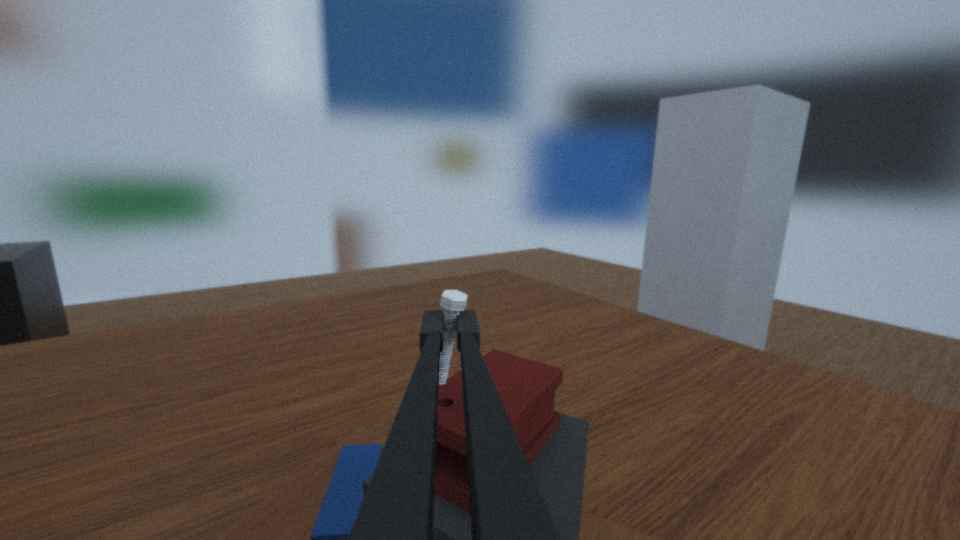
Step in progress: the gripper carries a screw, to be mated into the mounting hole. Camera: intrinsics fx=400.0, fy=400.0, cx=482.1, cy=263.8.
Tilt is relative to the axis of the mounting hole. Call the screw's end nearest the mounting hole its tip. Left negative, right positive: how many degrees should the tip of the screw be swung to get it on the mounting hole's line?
9.2°

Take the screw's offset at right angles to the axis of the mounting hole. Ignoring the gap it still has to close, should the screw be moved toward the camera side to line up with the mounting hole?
Yes

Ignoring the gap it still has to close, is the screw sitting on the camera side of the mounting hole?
No

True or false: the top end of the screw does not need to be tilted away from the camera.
False

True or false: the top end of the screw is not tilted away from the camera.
True

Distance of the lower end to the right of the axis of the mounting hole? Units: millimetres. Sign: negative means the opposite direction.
-2.6
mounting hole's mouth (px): (445, 402)
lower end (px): (439, 380)
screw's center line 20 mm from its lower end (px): (447, 337)
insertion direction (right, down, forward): [-0.02, 0.98, 0.22]
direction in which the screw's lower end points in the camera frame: [-0.19, 0.94, 0.28]
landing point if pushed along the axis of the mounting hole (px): (439, 397)
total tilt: 10.5°
